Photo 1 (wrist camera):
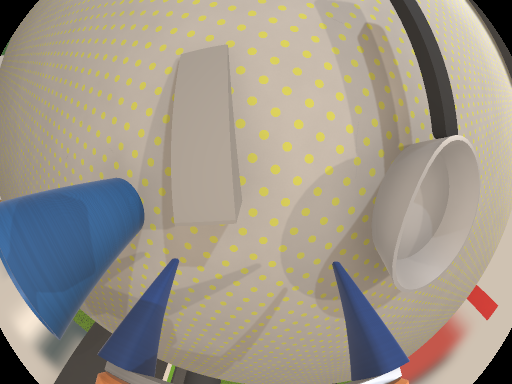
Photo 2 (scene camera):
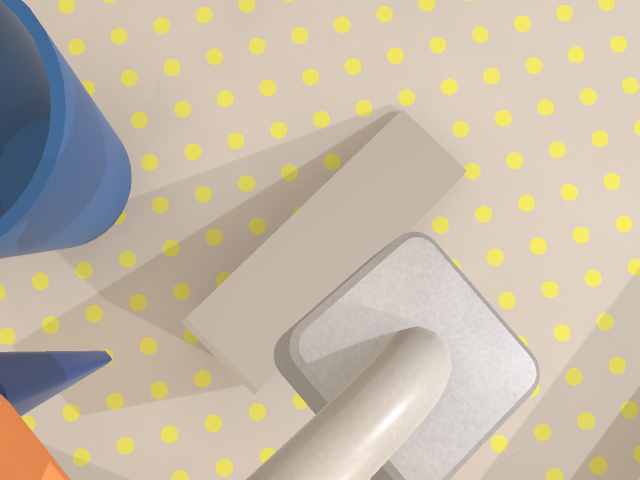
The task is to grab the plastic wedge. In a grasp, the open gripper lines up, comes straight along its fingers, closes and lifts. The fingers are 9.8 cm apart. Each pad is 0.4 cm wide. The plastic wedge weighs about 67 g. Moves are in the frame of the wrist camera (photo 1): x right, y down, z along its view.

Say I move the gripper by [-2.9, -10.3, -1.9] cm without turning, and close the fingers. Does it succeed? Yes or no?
No

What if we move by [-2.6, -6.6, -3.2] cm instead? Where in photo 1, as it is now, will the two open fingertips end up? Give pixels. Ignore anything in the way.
[111, 148] and [312, 142]

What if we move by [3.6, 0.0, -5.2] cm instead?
[218, 318] and [430, 285]

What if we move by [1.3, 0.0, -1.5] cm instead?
[189, 271] and [360, 269]
